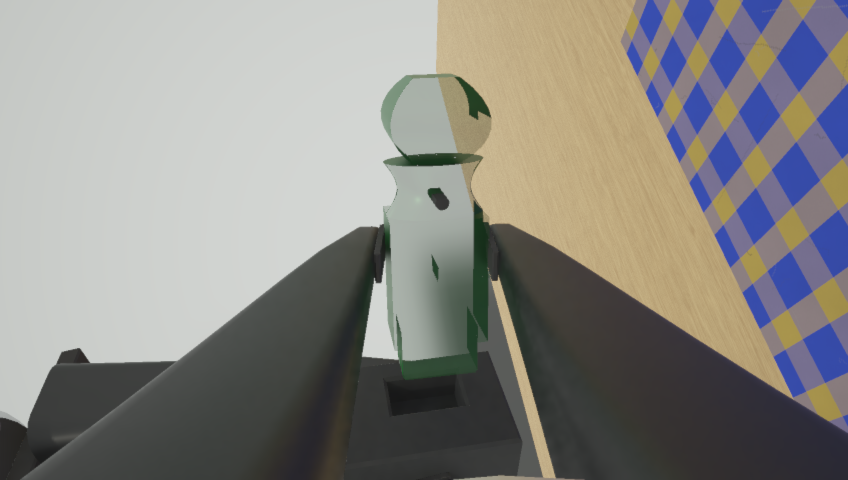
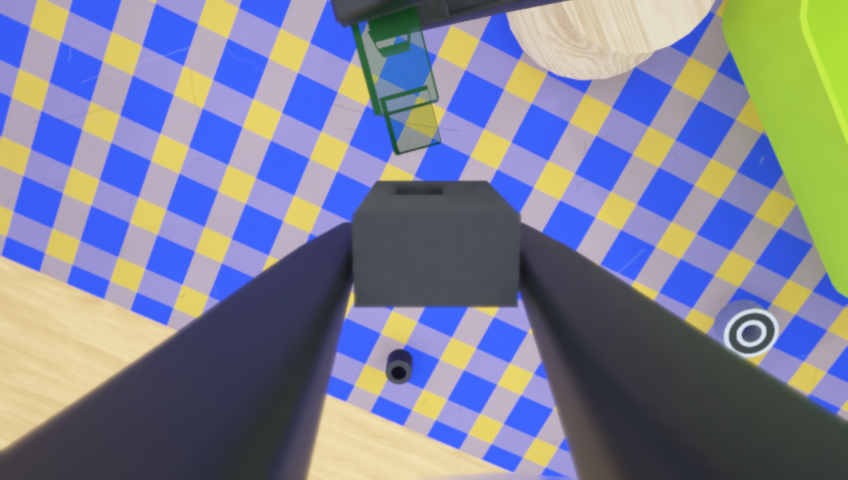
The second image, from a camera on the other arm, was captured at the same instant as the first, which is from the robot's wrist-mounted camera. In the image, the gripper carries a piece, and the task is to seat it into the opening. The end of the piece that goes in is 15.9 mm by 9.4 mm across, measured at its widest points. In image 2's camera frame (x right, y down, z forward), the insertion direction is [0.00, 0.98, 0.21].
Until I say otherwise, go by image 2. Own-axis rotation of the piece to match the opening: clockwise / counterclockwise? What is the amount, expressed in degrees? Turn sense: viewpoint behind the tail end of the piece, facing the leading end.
counterclockwise, 1 degree

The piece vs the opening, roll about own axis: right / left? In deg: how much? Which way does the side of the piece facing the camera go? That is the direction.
left, 1 degree

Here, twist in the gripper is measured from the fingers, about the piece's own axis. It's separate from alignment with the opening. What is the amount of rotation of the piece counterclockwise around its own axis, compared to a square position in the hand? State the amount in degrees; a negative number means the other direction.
9

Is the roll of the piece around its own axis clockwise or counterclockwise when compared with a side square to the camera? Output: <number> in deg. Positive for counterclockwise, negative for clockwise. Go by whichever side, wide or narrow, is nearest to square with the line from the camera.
-2

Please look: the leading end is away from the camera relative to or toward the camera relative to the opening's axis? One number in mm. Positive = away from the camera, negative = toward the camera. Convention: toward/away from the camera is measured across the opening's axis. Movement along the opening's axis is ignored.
2

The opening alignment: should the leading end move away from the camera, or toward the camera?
toward

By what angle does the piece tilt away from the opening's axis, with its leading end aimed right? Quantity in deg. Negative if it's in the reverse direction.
15

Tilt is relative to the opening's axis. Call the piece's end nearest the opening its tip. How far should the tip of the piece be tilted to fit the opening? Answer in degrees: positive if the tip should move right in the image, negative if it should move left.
-15°
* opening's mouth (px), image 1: (425, 391)
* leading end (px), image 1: (436, 365)
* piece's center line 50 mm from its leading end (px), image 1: (433, 136)
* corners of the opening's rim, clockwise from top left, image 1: (386, 379), (455, 370), (466, 403), (392, 414)
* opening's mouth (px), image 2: (418, 189)
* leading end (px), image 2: (419, 148)
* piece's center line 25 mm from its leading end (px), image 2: (386, 24)
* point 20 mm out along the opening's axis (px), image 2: (418, 88)
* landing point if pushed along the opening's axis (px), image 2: (419, 187)
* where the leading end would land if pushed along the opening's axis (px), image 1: (435, 390)
